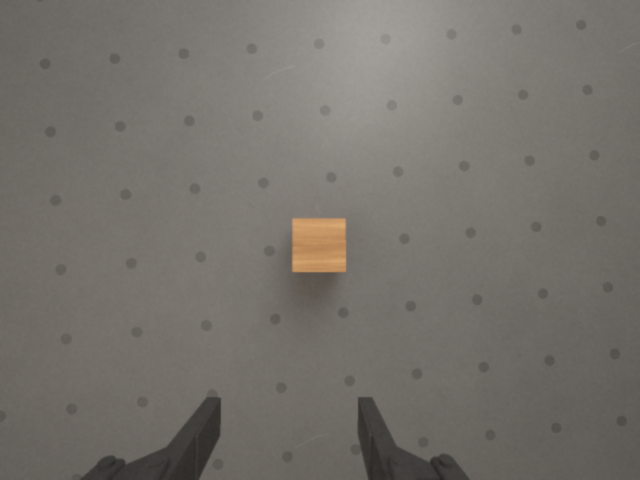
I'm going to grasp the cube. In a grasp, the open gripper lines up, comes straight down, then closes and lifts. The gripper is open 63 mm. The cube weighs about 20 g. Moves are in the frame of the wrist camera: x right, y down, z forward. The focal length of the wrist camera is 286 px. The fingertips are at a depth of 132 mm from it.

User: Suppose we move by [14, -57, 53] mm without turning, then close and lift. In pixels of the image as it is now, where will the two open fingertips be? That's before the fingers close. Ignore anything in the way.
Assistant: [271, 277] and [368, 278]

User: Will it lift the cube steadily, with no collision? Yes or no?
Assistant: Yes

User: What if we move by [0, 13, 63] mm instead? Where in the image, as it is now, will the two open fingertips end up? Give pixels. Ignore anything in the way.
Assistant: [253, 377] and [345, 377]

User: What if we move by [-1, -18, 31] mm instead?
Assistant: [237, 351] and [348, 351]

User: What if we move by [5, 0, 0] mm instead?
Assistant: [232, 416] and [369, 416]

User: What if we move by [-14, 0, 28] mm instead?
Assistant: [214, 384] and [326, 384]

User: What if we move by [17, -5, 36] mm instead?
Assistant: [271, 369] and [377, 369]

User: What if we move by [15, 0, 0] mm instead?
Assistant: [252, 415] and [389, 415]

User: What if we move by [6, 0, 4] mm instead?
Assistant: [237, 410] and [370, 410]
